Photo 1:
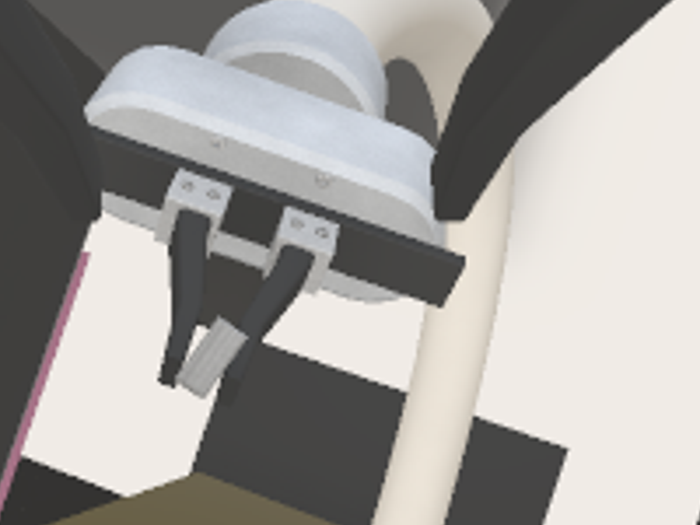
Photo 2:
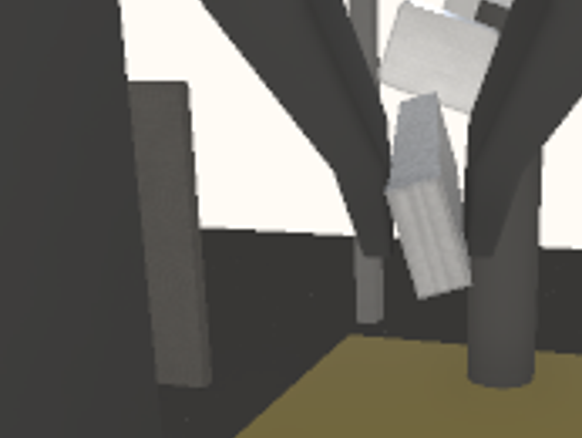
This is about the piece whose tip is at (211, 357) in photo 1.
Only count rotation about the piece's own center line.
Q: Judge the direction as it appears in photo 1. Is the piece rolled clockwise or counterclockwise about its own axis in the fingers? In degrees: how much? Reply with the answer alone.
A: 16.3° clockwise
